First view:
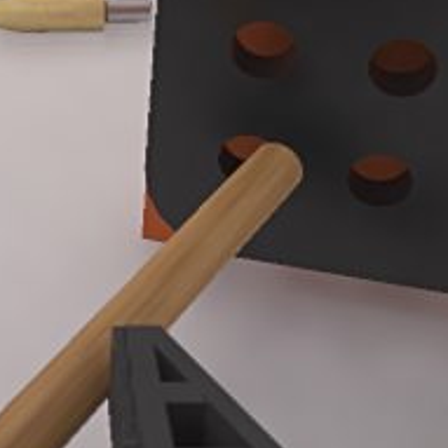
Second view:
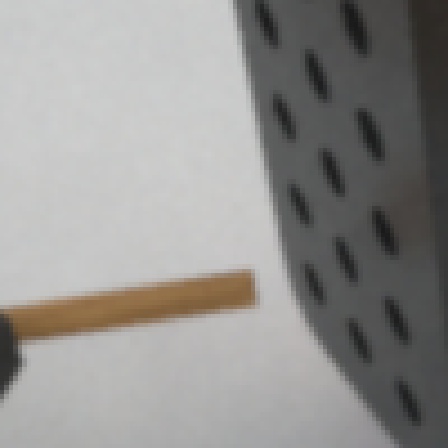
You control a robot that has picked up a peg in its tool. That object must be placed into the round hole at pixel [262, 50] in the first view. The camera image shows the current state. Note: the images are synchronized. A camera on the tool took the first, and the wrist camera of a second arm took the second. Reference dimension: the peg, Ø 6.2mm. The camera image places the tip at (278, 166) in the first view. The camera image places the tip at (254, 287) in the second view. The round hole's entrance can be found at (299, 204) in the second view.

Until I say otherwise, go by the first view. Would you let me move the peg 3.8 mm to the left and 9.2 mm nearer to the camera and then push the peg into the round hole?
Not yet. Tilt the peg's back end 21.6° to the right, pivoting on its tip. Then make that move, and guide it straight in.
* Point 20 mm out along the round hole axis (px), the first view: (248, 134)
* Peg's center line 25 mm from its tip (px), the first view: (172, 279)
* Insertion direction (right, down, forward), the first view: [0.26, -0.48, 0.84]
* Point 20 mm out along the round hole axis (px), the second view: (184, 249)
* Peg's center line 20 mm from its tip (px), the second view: (129, 307)
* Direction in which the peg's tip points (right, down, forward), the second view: [0.98, -0.16, 0.06]
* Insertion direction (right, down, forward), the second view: [0.86, -0.40, 0.33]
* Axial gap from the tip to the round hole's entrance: 11.3 mm
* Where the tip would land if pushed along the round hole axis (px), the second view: (317, 261)
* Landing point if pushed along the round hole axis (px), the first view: (284, 117)
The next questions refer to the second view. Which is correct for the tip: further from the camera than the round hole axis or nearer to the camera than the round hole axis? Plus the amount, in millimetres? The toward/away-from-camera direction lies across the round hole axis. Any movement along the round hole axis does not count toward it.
Further, 3.0 mm
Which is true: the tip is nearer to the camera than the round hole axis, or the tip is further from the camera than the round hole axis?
Further
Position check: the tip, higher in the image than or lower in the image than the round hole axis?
Lower
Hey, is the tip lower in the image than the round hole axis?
Yes
